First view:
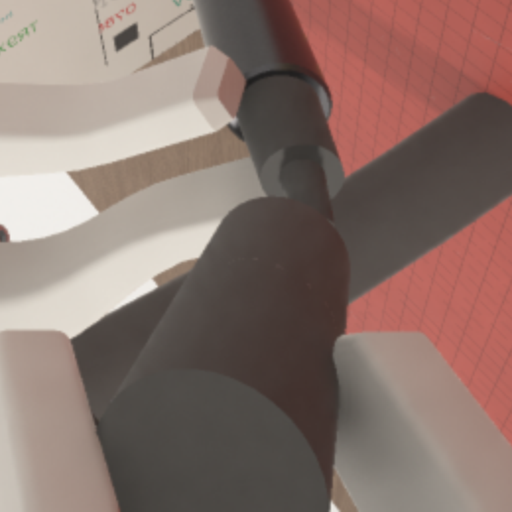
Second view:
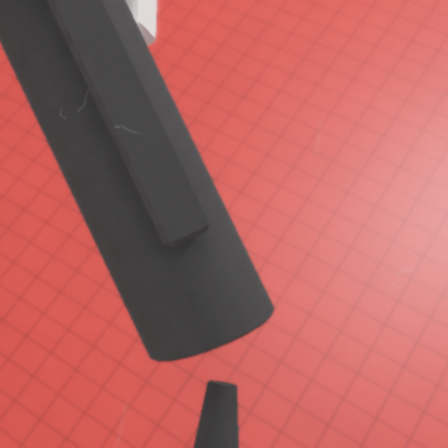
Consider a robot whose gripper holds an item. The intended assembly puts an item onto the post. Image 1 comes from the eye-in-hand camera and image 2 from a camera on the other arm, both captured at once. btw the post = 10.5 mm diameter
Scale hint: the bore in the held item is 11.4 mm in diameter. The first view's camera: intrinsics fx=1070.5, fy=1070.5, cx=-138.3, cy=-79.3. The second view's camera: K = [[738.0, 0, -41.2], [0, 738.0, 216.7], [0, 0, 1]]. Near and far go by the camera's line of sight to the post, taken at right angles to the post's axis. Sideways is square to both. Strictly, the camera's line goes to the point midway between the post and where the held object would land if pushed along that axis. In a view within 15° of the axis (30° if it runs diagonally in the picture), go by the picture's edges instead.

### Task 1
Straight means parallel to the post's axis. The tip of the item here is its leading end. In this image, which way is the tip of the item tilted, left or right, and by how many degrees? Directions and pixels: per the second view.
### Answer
Right, 29 degrees
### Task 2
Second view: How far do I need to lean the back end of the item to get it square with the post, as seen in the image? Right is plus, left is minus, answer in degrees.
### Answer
29°
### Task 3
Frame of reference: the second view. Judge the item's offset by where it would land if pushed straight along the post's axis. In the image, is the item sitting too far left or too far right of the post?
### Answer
Left
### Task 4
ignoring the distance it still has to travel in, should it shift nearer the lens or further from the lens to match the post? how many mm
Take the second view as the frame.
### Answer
further from the lens, 5 mm
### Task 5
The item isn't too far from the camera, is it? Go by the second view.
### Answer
No, it isn't.
